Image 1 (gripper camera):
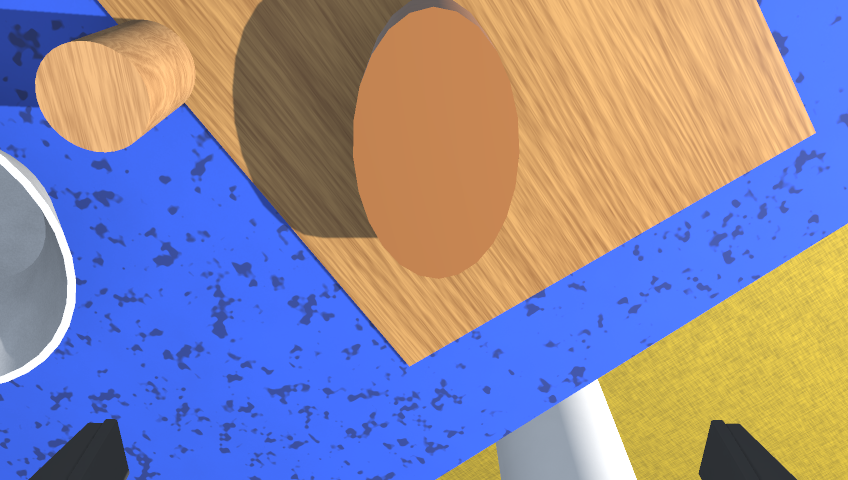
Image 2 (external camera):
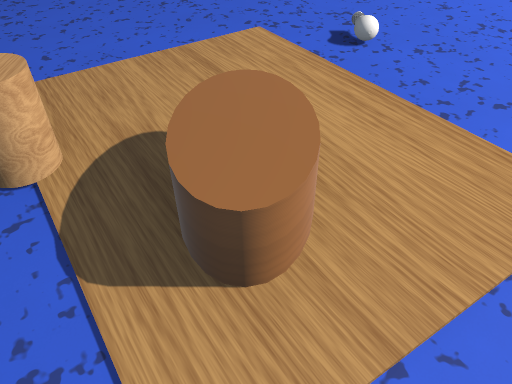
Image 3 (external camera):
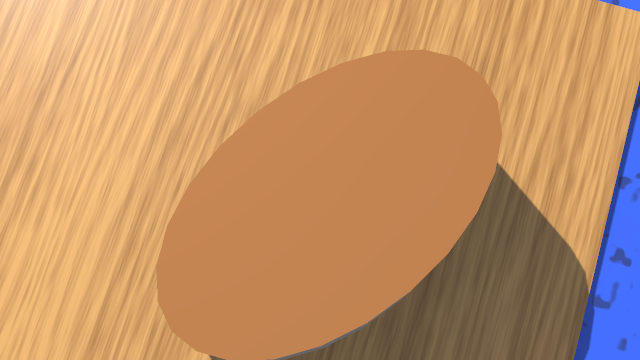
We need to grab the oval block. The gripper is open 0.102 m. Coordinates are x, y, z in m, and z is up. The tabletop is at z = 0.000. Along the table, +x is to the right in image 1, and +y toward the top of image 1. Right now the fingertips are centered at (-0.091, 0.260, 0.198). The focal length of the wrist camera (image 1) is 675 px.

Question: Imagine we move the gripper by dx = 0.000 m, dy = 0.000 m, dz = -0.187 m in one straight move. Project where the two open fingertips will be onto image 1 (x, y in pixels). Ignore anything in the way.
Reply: (297, 135) and (536, 137)

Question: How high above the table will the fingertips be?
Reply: 0.010 m

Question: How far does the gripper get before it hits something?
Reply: All the way

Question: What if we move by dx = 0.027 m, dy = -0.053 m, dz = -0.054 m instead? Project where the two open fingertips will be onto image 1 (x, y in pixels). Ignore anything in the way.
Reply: (332, 455) and (692, 455)

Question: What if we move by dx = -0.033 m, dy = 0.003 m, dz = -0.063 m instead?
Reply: (90, 265) and (486, 267)

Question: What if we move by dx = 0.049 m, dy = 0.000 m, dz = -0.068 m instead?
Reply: (408, 263) and (788, 265)
